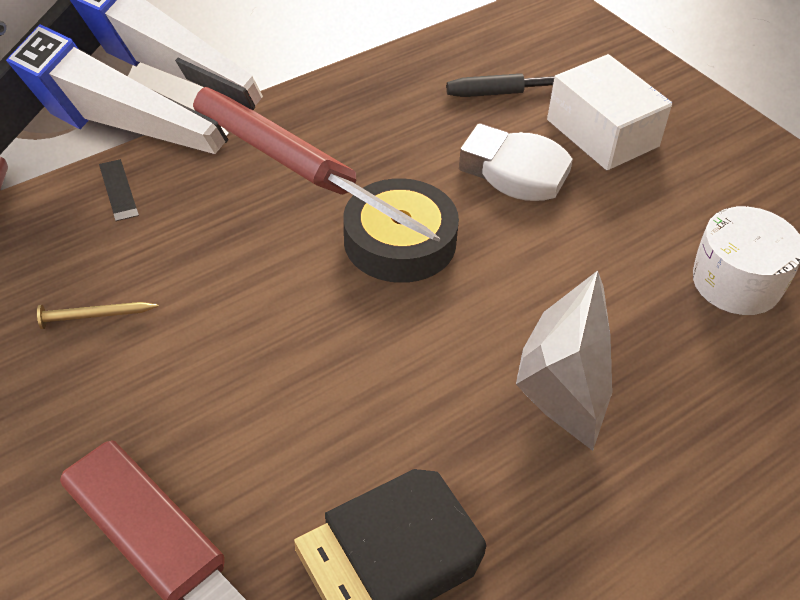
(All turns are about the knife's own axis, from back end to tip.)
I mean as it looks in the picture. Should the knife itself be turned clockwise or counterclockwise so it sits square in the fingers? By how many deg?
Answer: clockwise, 25°
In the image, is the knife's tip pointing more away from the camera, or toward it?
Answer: toward
